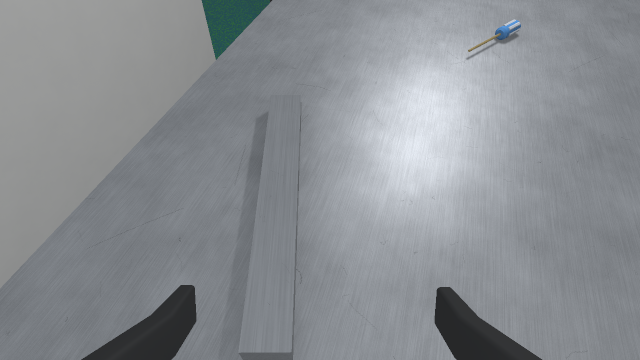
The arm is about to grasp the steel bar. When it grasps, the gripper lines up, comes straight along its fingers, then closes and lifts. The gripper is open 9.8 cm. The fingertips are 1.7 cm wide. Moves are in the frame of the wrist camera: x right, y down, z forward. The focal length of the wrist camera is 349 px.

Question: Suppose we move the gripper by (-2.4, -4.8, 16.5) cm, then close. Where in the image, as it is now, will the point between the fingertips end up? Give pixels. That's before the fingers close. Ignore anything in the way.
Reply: (291, 183)

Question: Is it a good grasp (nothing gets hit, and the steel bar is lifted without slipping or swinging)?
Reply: Yes.
